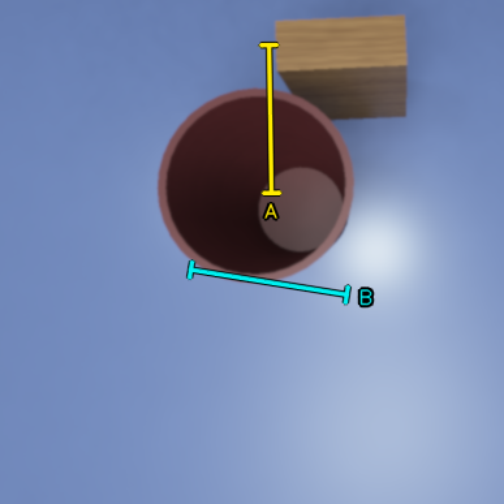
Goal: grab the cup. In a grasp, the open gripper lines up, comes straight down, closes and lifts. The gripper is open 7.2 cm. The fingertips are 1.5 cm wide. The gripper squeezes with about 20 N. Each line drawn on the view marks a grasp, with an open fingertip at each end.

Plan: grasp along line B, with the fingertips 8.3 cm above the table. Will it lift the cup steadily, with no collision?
No
